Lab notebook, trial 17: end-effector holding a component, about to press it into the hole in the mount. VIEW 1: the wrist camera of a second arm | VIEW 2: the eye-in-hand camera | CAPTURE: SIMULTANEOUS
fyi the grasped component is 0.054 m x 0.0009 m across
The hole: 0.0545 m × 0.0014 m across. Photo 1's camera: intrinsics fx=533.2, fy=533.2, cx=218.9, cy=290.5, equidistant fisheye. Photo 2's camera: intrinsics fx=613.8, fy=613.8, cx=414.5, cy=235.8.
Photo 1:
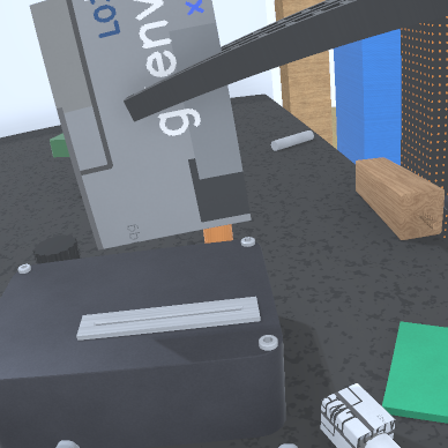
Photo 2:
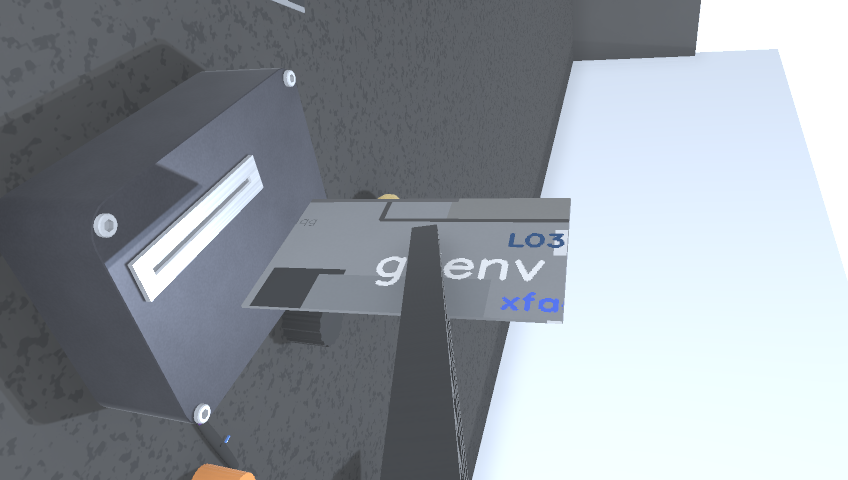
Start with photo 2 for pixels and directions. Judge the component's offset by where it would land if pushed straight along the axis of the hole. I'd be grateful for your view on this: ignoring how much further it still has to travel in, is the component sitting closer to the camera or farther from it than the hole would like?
closer
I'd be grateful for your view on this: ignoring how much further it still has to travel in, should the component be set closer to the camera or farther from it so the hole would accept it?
farther
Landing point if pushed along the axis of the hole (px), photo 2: (199, 242)
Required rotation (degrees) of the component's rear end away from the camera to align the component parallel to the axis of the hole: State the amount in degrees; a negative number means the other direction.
-3
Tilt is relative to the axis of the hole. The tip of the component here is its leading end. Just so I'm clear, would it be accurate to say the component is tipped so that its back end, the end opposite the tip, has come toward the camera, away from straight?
No
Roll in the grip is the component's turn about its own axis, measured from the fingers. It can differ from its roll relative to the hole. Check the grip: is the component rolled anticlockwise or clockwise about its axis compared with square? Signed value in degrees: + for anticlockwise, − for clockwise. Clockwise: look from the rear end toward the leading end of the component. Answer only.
1
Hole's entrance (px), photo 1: (167, 316)
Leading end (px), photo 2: (280, 247)
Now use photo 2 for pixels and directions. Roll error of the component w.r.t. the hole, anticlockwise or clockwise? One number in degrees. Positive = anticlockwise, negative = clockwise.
1
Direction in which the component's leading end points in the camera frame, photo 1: [0.18, 0.84, 0.51]
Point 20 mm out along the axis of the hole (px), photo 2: (259, 223)
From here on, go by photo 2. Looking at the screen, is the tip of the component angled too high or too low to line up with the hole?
Too low
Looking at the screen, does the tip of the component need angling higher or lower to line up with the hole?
Higher
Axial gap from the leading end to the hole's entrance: 30.3 mm
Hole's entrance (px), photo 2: (207, 220)
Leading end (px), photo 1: (173, 234)
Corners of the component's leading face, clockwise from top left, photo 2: (310, 201), (311, 203), (243, 304), (242, 301)
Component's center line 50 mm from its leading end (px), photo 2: (437, 250)
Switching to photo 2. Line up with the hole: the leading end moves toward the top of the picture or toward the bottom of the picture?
Up
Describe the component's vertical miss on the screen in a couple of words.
Too far down
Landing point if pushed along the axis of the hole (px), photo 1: (185, 308)
